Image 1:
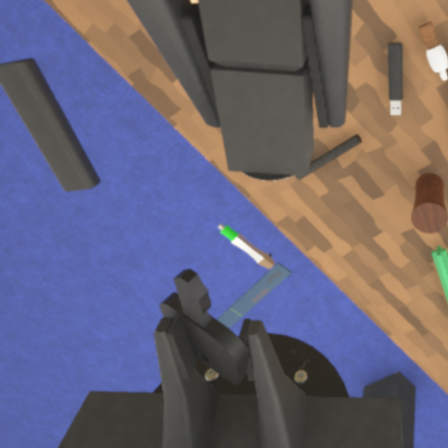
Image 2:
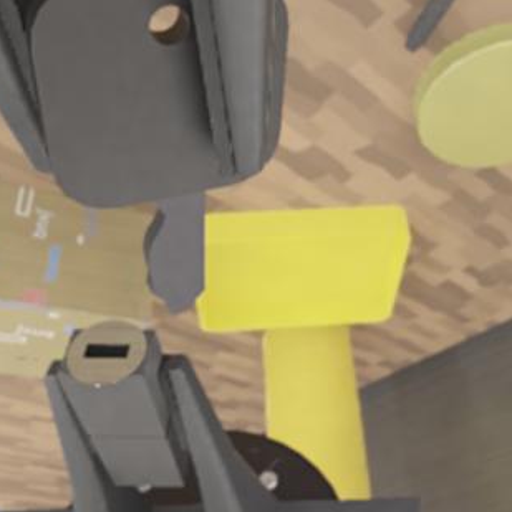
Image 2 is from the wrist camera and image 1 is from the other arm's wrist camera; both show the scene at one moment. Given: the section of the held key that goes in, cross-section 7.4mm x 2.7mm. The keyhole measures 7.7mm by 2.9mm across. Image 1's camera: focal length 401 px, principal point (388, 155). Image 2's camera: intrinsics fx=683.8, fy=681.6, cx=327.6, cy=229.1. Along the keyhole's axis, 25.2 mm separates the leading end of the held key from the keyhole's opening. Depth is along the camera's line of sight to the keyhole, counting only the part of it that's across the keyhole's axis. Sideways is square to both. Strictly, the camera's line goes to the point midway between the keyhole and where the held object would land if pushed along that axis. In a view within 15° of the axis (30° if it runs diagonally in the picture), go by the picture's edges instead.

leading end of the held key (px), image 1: (189, 275)
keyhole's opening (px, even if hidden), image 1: (273, 159)
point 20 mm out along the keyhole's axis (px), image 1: (280, 230)
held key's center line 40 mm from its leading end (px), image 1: (208, 350)
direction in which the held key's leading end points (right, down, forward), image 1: [0.20, -0.72, -0.66]
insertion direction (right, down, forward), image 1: [0.09, -0.82, -0.57]
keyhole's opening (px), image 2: (106, 351)
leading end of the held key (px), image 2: (176, 306)
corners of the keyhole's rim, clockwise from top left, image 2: (87, 343), (130, 344), (127, 358), (82, 358)
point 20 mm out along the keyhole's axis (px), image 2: (75, 276)
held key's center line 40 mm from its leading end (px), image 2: (164, 22)
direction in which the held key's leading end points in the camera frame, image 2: [-0.11, 0.78, 0.62]
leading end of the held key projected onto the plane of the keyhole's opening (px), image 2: (201, 400)
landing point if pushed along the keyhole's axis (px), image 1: (161, 183)

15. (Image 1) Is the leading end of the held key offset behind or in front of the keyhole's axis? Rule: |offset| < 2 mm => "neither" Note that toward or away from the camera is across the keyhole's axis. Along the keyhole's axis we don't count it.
neither

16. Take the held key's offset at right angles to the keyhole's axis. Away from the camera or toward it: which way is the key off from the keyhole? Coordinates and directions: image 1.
toward

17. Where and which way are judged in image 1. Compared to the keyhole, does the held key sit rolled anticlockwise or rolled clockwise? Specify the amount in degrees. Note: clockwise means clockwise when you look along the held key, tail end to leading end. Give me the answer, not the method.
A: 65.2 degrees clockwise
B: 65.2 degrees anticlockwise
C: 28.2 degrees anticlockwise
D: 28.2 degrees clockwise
C

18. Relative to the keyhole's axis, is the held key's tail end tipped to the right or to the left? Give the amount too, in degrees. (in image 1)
left, 2.6 degrees

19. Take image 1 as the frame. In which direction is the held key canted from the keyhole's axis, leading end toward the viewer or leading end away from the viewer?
toward

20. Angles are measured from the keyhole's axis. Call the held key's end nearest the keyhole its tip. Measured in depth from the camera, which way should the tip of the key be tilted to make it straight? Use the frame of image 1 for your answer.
Away from the camera

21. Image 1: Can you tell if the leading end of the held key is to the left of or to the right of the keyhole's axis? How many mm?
left, 20 mm

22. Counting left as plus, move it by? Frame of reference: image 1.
-20 mm

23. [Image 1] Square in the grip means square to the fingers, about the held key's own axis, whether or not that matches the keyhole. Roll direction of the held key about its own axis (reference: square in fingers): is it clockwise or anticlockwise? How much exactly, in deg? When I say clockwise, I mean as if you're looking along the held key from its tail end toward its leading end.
anticlockwise, 28.6 degrees

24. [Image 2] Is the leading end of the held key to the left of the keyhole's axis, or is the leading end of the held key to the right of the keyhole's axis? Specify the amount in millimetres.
right, 12 mm
